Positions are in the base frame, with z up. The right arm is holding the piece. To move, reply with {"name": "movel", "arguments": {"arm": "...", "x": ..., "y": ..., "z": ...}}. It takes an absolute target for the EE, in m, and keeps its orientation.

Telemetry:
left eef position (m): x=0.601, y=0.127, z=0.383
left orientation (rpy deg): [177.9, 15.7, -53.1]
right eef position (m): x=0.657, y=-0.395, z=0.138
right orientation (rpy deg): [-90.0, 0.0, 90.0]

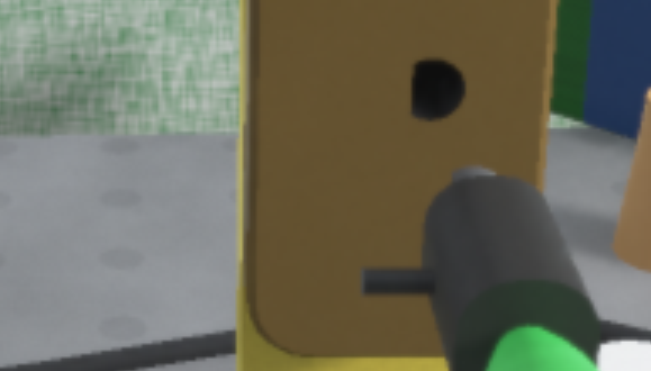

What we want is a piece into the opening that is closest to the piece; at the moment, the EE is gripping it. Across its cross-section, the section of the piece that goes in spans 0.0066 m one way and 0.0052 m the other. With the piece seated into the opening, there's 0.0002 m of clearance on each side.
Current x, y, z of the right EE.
x=0.657, y=-0.395, z=0.138
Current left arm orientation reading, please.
[177.9, 15.7, -53.1]
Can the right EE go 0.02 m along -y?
{"name": "movel", "arguments": {"arm": "right", "x": 0.657, "y": -0.415, "z": 0.138}}
